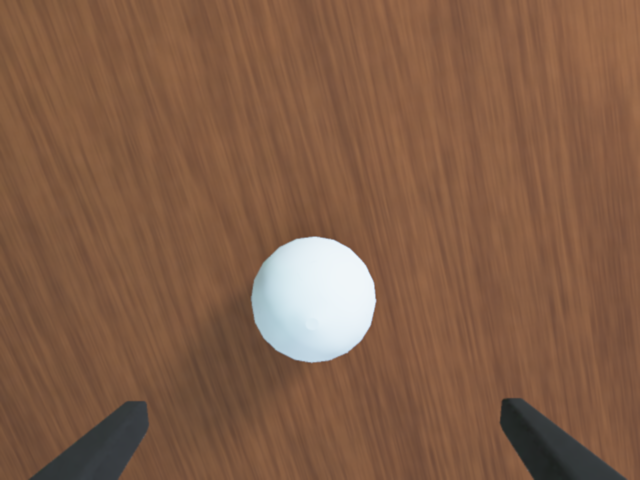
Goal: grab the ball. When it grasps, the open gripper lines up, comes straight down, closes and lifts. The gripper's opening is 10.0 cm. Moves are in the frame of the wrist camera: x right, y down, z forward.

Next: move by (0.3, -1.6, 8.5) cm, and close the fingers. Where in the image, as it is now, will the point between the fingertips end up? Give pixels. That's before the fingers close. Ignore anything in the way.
(327, 308)

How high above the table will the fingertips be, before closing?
3.9 cm

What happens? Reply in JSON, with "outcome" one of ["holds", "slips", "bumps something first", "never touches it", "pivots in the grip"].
{"outcome": "holds"}

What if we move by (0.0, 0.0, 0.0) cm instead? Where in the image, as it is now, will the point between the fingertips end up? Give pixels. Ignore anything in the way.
(323, 413)

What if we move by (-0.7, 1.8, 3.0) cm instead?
(302, 428)

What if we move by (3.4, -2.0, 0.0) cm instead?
(443, 341)

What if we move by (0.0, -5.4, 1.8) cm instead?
(323, 224)

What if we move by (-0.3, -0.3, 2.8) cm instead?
(315, 371)

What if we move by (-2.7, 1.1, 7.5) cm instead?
(265, 369)

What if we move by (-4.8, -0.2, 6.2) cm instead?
(212, 347)

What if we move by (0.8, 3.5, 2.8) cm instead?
(345, 479)
